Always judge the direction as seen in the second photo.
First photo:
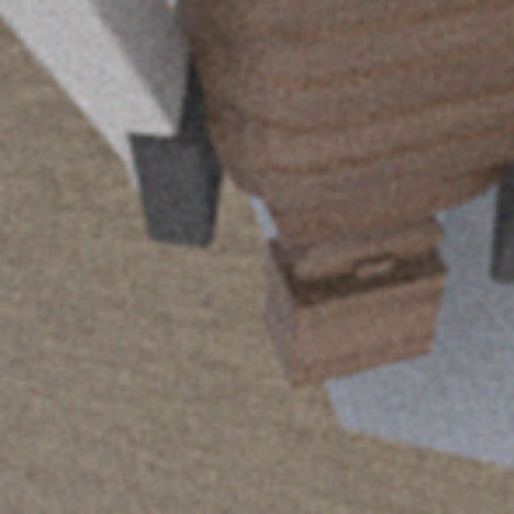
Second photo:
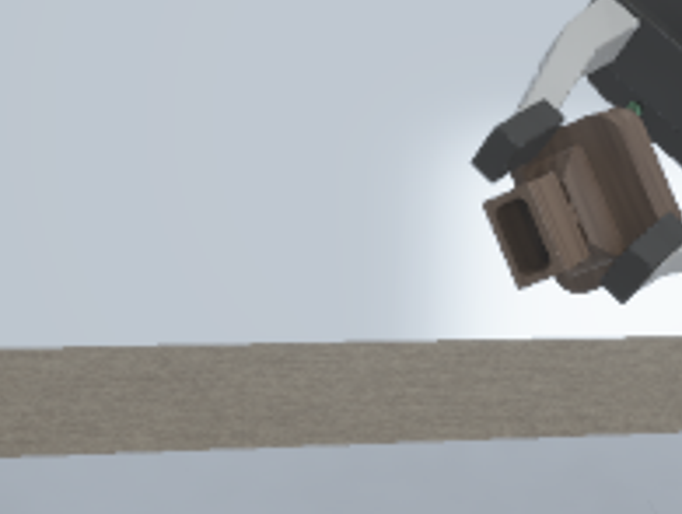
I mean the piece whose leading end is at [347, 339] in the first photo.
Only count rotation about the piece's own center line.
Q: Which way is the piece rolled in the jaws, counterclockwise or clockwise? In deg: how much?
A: 25.8 deg clockwise

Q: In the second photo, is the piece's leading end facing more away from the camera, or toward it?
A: Toward

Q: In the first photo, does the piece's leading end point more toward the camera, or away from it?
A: Away
